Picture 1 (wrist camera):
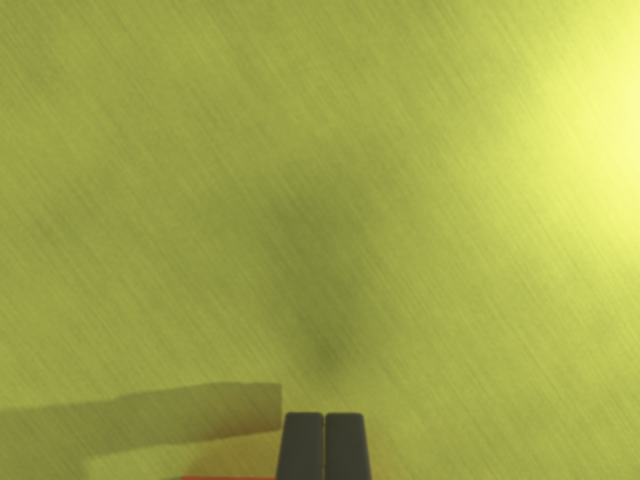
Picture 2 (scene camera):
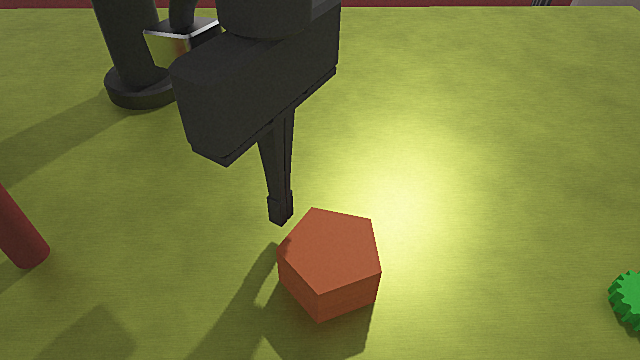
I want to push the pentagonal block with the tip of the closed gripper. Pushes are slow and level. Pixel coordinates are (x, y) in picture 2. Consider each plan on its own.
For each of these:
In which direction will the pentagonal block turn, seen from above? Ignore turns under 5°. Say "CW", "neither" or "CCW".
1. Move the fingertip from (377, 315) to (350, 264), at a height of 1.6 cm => CCW
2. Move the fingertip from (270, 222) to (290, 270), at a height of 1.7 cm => CCW
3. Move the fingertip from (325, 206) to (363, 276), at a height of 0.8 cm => CW
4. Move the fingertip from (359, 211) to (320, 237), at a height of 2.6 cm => CCW
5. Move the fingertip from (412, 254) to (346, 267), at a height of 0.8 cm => neither
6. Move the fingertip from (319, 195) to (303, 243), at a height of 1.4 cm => CCW
